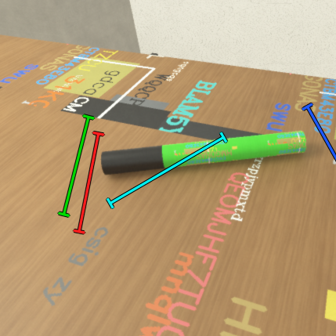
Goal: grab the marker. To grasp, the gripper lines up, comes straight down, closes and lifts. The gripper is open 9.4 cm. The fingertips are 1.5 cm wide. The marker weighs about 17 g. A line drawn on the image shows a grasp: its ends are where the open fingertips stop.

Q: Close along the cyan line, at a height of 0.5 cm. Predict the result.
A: It's held firmly, and lifts cleanly.
